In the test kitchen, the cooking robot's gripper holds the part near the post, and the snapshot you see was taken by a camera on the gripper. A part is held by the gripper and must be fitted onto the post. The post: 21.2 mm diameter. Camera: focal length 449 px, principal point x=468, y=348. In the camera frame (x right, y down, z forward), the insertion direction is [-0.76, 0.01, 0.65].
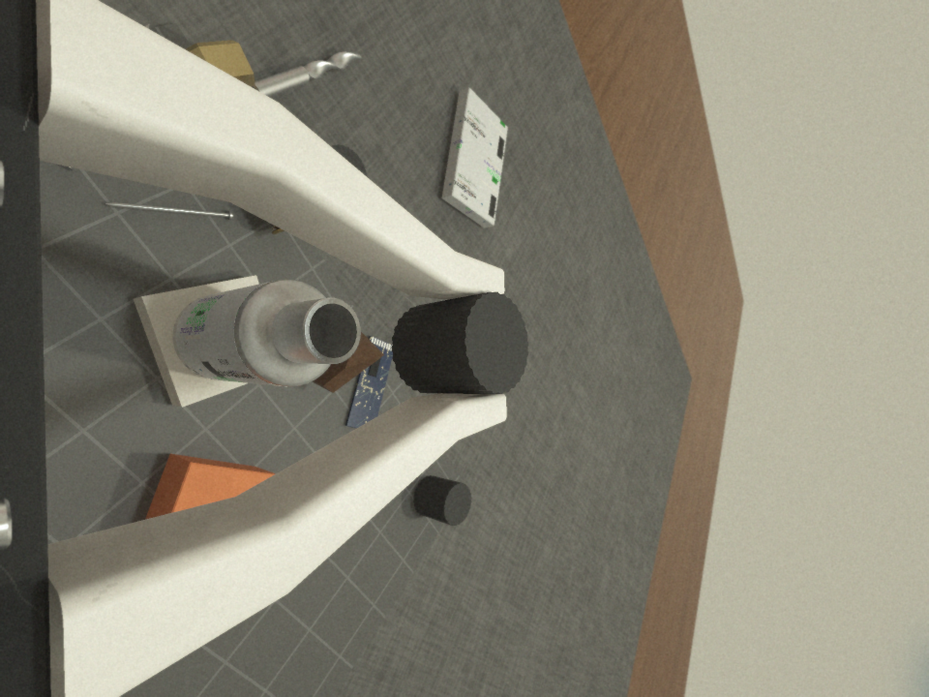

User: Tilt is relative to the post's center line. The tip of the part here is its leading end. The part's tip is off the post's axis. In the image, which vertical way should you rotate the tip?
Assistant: Up
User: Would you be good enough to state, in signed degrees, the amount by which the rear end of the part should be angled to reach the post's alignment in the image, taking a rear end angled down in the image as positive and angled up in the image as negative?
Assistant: +3°
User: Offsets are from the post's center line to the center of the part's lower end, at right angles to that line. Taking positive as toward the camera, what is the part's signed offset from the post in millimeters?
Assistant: -15.8 mm
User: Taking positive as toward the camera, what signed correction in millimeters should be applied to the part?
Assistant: +15.8 mm
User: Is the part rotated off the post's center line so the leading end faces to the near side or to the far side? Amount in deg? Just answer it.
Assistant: Far side, 1 degree
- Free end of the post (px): x=334, y=330
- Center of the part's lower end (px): x=426, y=349
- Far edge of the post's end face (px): x=360, y=330
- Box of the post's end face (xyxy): [304, 299, 360, 362]
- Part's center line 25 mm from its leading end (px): x=489, y=343
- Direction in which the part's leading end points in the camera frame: [-0.74, 0.06, 0.67]
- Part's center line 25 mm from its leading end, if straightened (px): x=490, y=348
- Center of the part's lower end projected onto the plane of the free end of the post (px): x=374, y=349
